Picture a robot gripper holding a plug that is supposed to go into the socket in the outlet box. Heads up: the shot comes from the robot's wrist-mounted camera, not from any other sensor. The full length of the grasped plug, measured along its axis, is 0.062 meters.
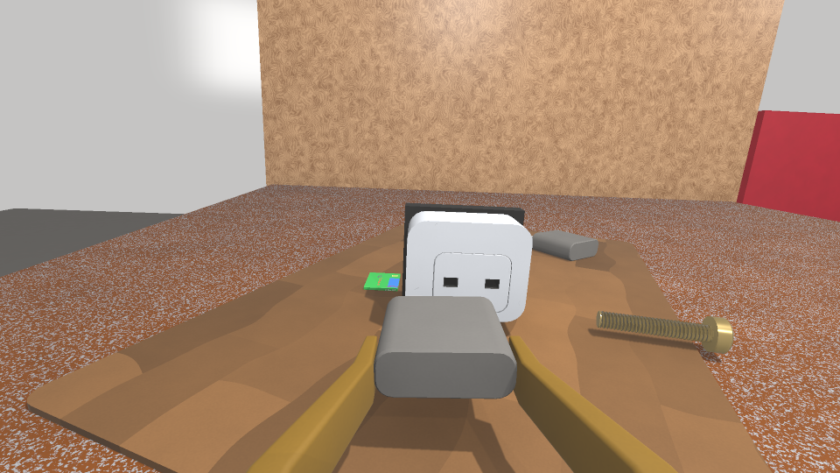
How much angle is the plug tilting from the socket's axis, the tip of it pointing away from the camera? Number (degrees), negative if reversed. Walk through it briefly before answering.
If it were straight, the plug would be seen about 23° from end-on
It's seen about 23° from end-on
Its back end leans 23 - 23 = 0°
Answer: 0
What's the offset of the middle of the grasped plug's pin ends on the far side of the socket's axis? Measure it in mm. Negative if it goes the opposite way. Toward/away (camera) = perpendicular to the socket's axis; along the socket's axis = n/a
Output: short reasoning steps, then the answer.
Tip at (438, 299), socket at (471, 283)
Gap along the axis ≈ 22.8 mm
Pushed straight in, it lands at (436, 282)
Its miss has a component of 9.1 px toward the camera
Scale that way ≈ 1.78 px/mm
Offset = 9.1 / 1.78 = 5.1 mm
Answer: -5.1
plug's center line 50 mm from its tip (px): (443, 355)
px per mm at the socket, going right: 1.9
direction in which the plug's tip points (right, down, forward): [0.02, -0.24, 0.97]
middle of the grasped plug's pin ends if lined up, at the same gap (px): (477, 300)
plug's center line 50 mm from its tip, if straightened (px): (446, 355)
